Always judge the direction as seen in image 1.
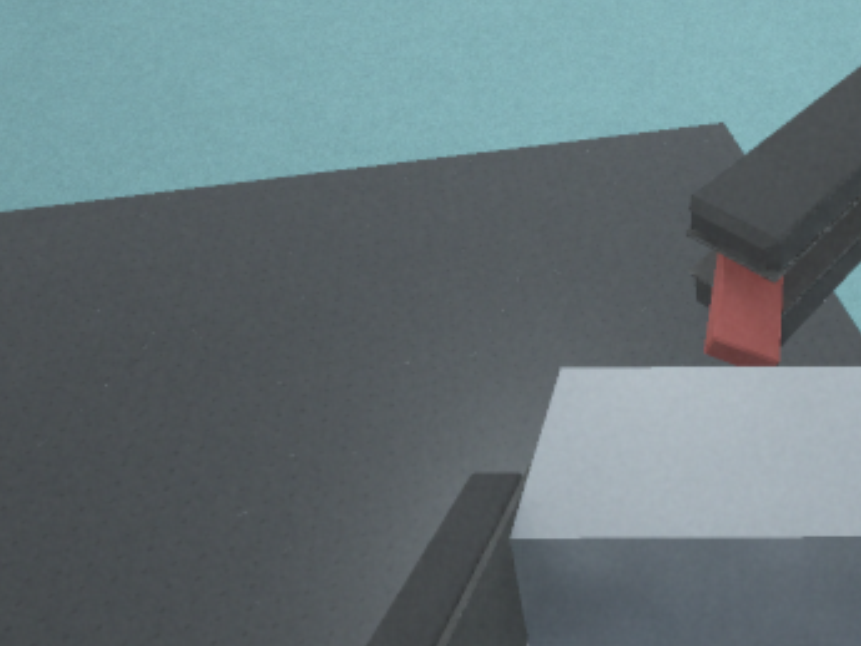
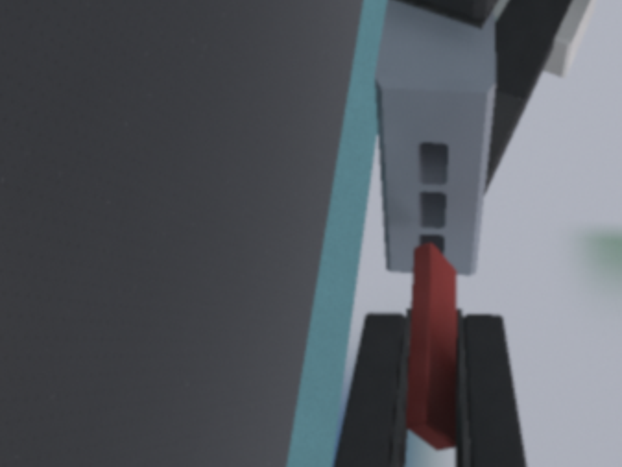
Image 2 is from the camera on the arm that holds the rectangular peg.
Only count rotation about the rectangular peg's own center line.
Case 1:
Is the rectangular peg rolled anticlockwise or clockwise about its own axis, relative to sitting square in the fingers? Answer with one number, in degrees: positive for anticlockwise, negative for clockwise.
-27

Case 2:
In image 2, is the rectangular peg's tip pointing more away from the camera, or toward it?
away

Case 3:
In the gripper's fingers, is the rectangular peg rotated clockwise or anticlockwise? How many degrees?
27° clockwise
